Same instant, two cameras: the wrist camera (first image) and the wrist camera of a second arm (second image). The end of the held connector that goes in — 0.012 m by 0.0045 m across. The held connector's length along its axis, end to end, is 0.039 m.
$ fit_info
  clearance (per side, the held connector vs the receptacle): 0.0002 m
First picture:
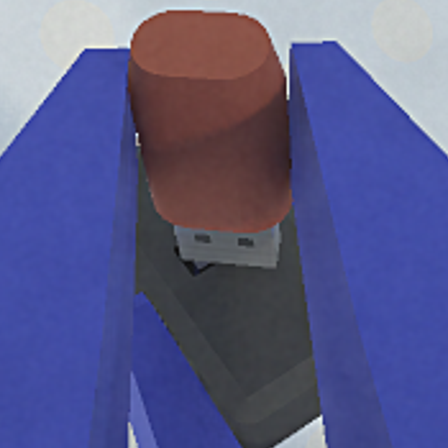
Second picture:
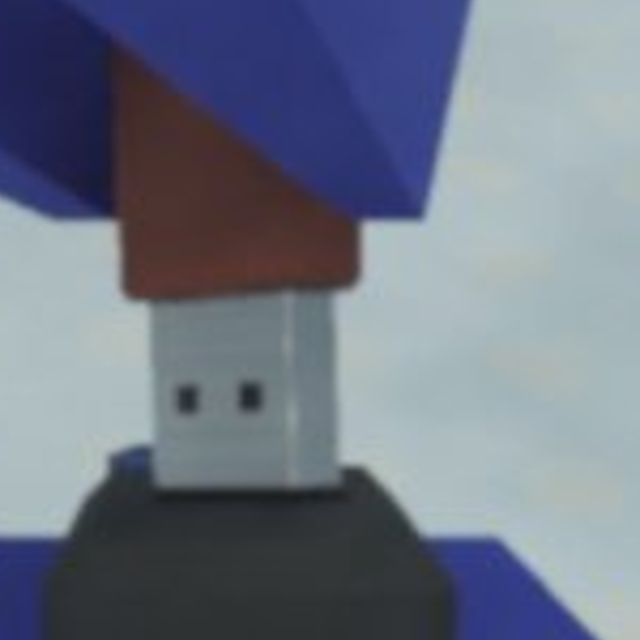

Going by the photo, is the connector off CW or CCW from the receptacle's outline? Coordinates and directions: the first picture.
It's off 43° CW.
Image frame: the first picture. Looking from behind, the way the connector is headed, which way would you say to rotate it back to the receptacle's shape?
Counterclockwise.
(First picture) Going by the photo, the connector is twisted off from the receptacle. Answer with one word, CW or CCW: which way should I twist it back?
CCW
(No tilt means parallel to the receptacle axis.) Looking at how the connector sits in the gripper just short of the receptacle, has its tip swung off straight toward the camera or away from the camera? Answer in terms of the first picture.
Its tip has swung 3° toward the camera.
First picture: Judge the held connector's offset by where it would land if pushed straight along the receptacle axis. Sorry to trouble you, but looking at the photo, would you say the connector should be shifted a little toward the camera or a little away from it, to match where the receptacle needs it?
away
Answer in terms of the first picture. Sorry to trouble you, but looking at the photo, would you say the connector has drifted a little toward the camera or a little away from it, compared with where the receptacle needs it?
toward
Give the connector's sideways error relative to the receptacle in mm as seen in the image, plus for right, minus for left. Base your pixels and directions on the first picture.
+1 mm
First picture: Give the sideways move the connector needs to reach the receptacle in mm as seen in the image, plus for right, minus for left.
-1 mm
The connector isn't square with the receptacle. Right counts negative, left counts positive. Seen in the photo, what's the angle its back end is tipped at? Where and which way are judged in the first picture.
5°
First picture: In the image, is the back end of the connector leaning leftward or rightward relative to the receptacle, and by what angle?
Leftward, 5°
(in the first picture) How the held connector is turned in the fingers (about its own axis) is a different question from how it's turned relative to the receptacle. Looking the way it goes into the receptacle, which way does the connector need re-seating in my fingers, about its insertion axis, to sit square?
Counterclockwise
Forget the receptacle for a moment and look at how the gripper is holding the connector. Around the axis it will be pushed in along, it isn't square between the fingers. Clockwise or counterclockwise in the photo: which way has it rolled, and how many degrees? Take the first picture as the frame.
clockwise, 11 degrees
